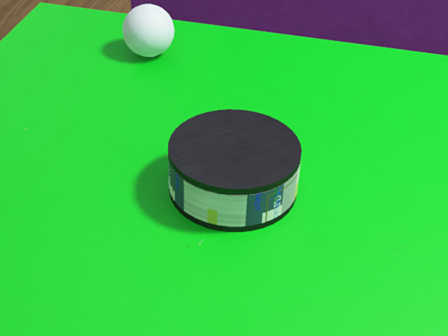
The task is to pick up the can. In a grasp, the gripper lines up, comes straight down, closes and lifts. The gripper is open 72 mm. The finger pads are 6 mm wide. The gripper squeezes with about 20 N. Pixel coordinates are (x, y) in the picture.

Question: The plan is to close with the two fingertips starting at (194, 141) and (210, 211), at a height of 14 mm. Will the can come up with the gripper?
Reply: No
